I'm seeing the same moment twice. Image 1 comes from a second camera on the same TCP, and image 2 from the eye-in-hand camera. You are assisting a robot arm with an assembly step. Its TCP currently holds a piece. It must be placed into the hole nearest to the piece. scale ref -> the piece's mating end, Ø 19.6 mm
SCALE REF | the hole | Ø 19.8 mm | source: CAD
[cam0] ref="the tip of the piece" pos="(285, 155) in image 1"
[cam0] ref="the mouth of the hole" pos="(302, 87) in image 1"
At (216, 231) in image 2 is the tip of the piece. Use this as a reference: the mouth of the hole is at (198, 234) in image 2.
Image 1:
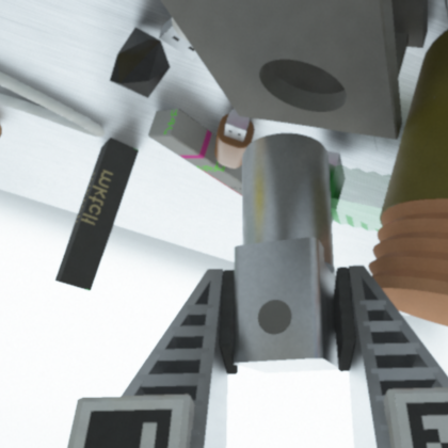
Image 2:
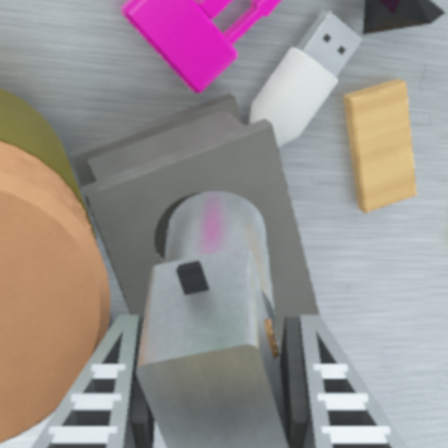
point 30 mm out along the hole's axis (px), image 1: (263, 216)
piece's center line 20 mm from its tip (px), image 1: (287, 237)
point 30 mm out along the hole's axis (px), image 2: (243, 300)
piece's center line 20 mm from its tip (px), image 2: (216, 292)
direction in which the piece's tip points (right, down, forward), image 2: [0.00, -0.46, 0.89]
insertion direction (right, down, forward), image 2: [-0.30, -0.32, 0.90]
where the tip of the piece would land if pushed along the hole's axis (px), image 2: (198, 207)
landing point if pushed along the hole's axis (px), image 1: (301, 102)

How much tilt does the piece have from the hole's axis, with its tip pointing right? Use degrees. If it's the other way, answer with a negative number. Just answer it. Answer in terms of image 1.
-16.4

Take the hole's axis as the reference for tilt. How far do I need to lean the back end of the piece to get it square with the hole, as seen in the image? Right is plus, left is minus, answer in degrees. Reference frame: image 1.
-16.4°

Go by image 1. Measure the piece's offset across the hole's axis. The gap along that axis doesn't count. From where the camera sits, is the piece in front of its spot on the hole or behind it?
behind

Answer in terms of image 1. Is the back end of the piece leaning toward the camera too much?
Yes

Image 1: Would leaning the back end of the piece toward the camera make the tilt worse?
Yes

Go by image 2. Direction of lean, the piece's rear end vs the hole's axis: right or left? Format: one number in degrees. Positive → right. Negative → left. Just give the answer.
-17.5

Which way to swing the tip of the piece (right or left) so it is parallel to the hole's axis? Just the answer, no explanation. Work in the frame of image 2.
left
